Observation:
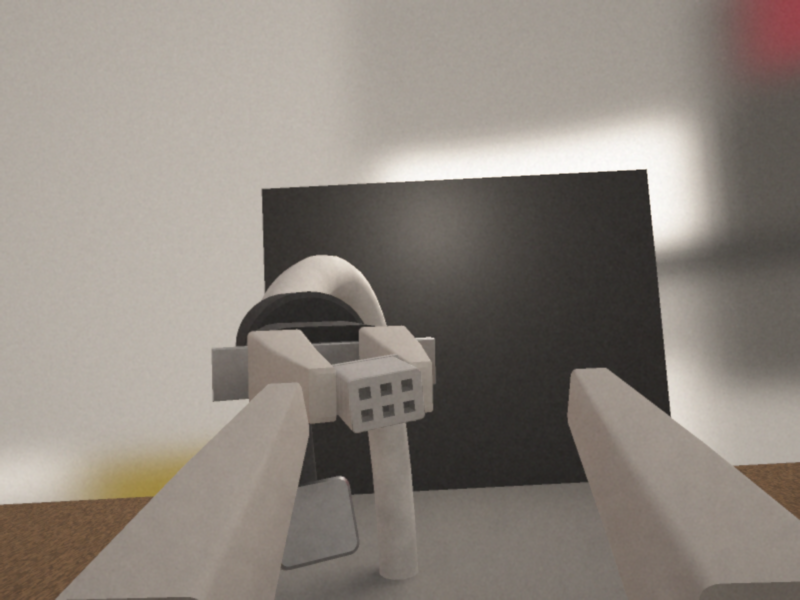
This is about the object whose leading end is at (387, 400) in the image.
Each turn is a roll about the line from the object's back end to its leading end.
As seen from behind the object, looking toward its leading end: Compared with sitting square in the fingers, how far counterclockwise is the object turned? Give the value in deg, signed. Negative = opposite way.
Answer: -6

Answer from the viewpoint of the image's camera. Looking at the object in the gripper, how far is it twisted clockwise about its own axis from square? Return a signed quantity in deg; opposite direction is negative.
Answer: -6

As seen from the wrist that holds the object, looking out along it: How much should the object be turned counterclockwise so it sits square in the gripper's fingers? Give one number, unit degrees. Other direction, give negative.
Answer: 6
